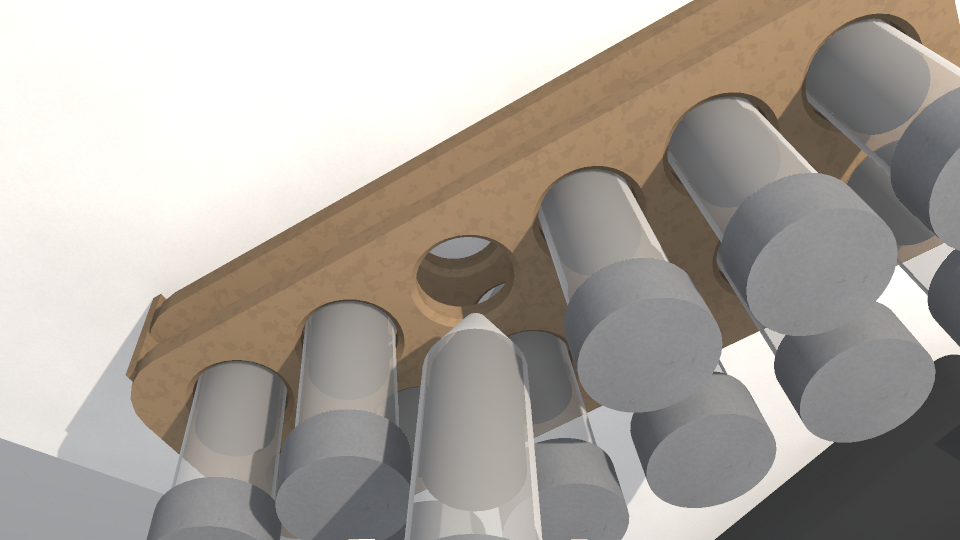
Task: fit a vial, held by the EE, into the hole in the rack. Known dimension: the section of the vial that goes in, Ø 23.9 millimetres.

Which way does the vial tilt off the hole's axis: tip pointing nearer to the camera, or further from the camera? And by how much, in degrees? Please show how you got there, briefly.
Tip at (475, 323)
50 mm back along its center line: (474, 457)
If it were straight, that would be at (501, 474)
The difference has a component of 19.1 px nearer to the camera
At about 3.53 px/mm, that's 19.1 / 3.53 = 5.4 mm
Its rear end leans asin(5.4 / 50) = 6° that way, so its tip points further from the camera
Answer: 6 deg further
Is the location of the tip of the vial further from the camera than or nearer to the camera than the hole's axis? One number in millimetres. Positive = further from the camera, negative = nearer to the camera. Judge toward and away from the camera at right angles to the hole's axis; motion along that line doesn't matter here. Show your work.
Tip at (475, 323), hole at (466, 283)
Gap along the axis ≈ 10.7 mm
Pushed straight in, it lands at (471, 298)
Its miss has a component of 16.0 px further from the camera
Scale that way ≈ 3.17 px/mm
Offset = 16.0 / 3.17 = 5.0 mm
Answer: 5.0
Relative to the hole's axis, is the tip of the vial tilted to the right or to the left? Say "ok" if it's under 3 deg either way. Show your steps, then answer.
Tip at (475, 323)
50 mm back along its center line: (474, 457)
If it were straight, that would be at (501, 474)
The difference has a component of 24.2 px to the left
At about 5.05 px/mm, that's 24.2 / 5.05 = 4.8 mm
Its rear end leans asin(4.8 / 50) = 6° that way, so its tip points to the right
Answer: Right
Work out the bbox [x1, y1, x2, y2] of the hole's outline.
[416, 240, 515, 322]
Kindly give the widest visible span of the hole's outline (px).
99
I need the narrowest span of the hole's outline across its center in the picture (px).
81
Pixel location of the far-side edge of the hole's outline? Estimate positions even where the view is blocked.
(472, 321)
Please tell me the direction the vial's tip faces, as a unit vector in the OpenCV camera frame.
[0.00, -0.47, 0.88]
